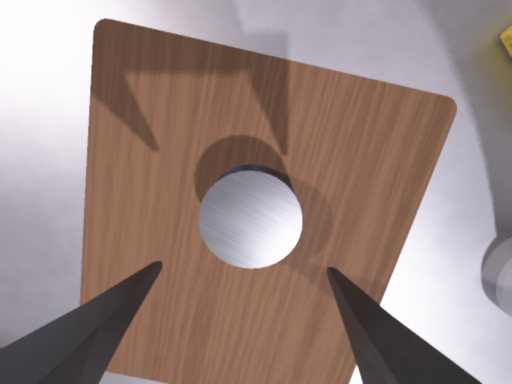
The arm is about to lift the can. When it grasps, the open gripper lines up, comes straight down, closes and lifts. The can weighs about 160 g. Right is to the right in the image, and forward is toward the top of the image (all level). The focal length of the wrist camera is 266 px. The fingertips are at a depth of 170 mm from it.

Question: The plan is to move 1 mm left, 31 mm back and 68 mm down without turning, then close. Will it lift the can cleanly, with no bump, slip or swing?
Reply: No.
